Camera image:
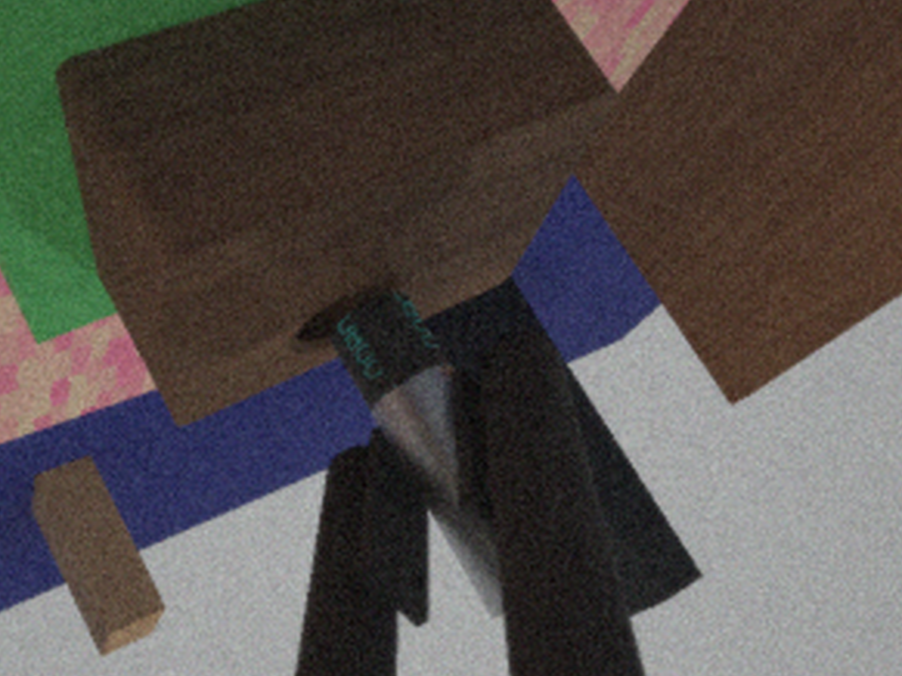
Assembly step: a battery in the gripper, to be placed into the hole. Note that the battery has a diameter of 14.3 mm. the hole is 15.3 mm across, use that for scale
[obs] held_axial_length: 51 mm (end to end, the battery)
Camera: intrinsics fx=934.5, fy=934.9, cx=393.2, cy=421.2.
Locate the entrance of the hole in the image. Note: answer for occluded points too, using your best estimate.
(342, 321)

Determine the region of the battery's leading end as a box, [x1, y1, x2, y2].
[328, 290, 406, 342]

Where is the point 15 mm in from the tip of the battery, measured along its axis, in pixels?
(415, 396)

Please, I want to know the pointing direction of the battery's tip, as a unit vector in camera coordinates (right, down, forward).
[-0.50, -0.84, 0.21]

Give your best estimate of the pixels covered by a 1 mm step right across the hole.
6.3

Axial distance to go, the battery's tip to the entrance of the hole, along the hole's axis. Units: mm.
2 mm

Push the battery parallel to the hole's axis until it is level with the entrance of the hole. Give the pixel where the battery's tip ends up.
(363, 308)

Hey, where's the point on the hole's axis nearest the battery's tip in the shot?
(347, 329)

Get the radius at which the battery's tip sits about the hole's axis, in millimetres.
4
